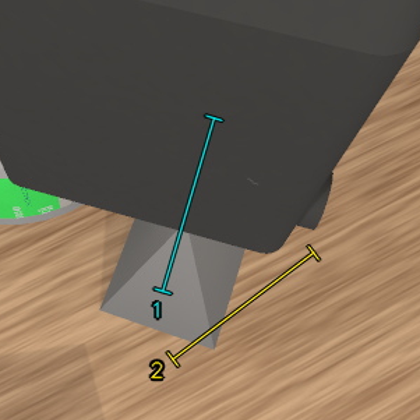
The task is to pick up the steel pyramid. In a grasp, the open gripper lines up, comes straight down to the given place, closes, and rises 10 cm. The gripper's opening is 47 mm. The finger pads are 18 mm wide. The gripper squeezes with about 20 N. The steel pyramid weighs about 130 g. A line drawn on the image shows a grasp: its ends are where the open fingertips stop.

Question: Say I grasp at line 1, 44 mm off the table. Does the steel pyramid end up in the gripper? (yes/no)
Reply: no
